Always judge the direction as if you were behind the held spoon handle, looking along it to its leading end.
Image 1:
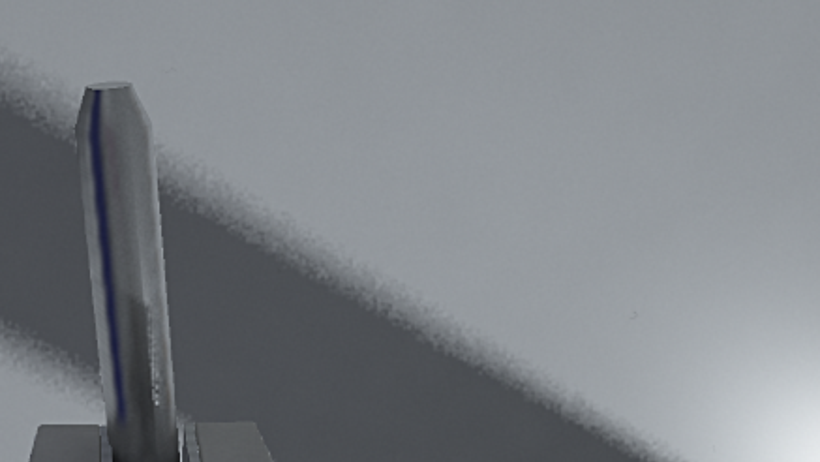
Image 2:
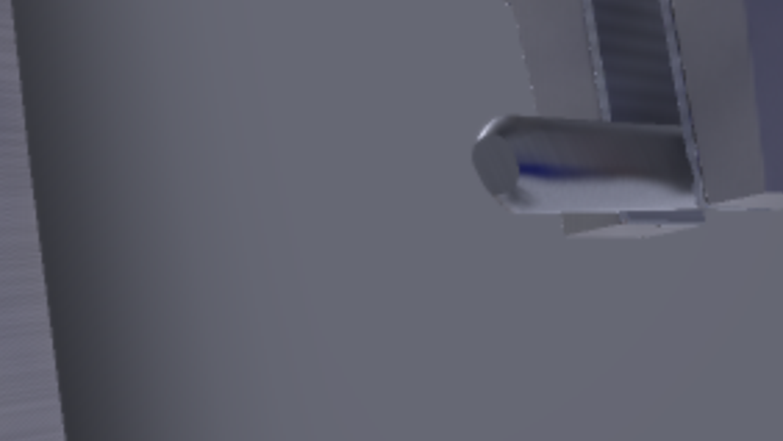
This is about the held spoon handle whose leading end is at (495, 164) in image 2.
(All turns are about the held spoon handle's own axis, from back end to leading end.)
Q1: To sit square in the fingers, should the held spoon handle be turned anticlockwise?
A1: Yes
